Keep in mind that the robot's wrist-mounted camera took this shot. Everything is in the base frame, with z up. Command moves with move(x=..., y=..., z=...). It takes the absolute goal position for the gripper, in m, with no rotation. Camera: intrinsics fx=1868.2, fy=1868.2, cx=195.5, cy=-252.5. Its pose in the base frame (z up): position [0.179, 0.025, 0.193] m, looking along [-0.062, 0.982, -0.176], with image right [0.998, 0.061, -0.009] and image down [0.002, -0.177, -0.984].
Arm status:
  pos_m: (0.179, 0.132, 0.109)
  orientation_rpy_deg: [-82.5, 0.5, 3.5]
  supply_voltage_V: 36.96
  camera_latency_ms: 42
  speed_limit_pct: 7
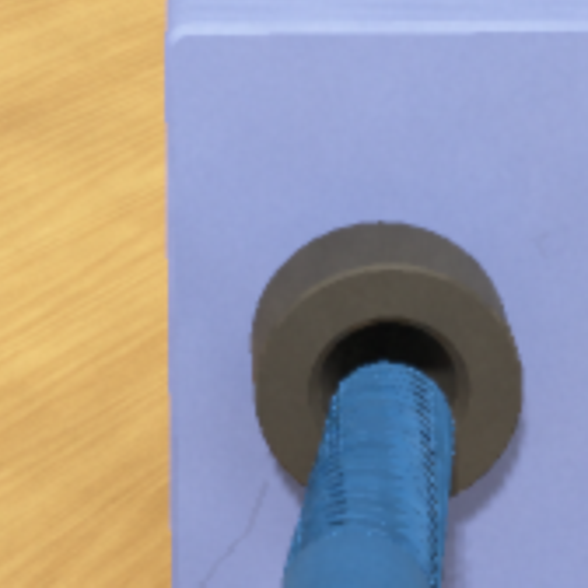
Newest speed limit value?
7%
